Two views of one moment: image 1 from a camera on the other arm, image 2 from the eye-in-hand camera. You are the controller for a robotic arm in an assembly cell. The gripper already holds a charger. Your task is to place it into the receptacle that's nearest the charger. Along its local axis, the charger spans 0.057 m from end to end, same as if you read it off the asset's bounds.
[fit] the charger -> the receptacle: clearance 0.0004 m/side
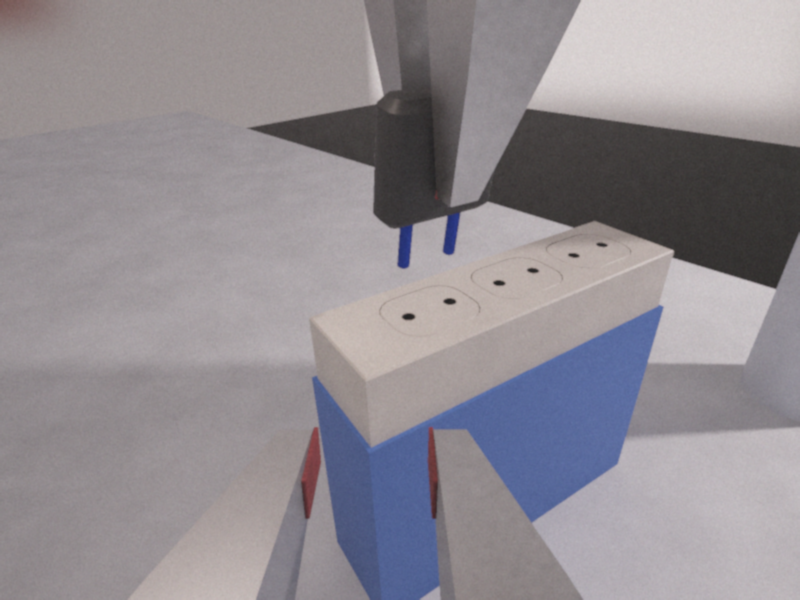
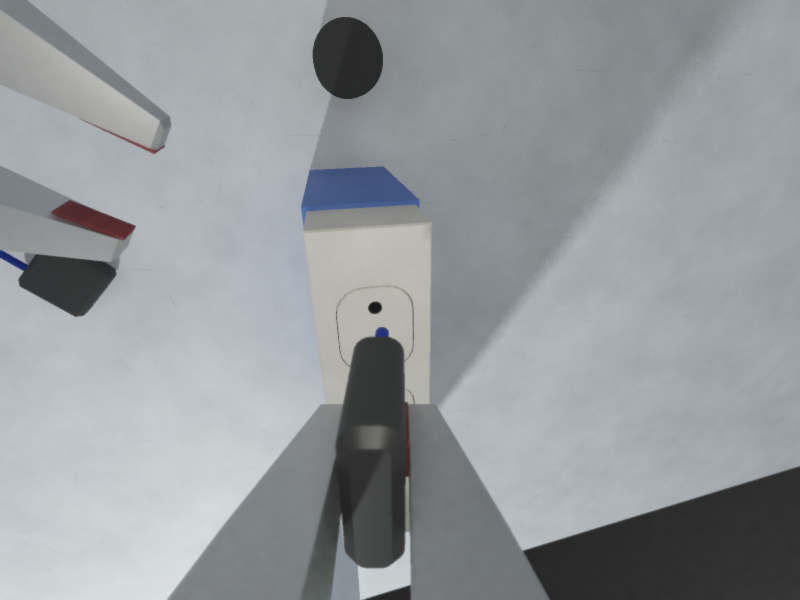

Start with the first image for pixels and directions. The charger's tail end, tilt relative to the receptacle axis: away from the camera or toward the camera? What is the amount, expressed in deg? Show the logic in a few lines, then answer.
If it were straight, the charger would be seen about 64° from end-on
It's seen about 56° from end-on
Its tail end leans 64 - 56 = 8° toward the camera, so its tip points away from the camera
Final answer: 8° toward

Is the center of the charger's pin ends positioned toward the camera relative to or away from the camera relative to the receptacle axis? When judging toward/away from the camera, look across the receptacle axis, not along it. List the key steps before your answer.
The first image: tip at [426, 259], receptacle at [429, 308]
The second image: tip at [382, 357], receptacle at [376, 330]
Let g be the gap along the axis, d the offset away from the first image's camera, and s the offset to the right in the first image
s ≈ -1.3 mm
In the first image it looks 17.5 mm out along the axis: 0.85 g + 0.53 d = 17.5
In the second image it looks 0.0 mm across the axis (right is positive): 0.72 d - 0.7 s = 0.0
Solving: g = 21.4 mm, d = -1.3 mm
Final answer: toward

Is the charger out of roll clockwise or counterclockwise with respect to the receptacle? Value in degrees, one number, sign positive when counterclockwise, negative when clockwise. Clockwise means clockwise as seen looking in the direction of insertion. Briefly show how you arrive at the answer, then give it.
Across its tip, its midline runs from [398, 267] to [452, 251]
Matched to the receptacle, that would run from [398, 268] to [452, 250]
So it's rolled about 1° clockwise
Final answer: -1

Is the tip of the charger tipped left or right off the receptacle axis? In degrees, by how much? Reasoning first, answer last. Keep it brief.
Tip at [426, 259]
20 mm back along its center line: [432, 208]
If it were straight, that would be at [426, 204]
The difference has a component of 5.9 px right
At about 3.04 px/mm, that's 5.9 / 3.04 = 1.9 mm
Its tail end leans asin(1.9 / 20) = 5° that way, so its tip points left
Final answer: 5° left
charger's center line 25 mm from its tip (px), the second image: [379, 407]
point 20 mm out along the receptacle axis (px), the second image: [383, 359]
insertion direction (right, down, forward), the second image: [-0.17, -0.42, 0.89]
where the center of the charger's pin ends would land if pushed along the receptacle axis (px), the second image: [375, 326]
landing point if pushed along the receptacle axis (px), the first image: [426, 310]

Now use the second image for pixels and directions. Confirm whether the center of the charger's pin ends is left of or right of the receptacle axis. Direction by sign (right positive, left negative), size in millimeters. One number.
0.0
